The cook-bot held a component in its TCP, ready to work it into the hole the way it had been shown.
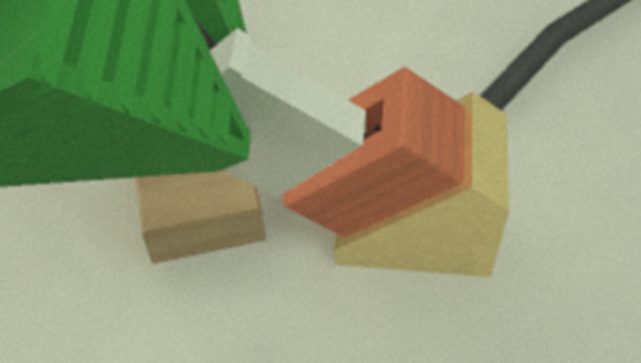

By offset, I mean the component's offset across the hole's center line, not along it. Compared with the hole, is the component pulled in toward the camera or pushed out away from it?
Pulled in
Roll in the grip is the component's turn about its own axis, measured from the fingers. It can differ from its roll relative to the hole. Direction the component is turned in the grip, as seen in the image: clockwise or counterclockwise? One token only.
clockwise
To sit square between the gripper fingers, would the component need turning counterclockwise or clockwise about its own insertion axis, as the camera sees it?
Counterclockwise
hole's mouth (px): [341, 137]
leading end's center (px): [321, 156]
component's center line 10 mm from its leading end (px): [261, 123]
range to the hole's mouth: 14.8 cm
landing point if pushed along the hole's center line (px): [382, 191]
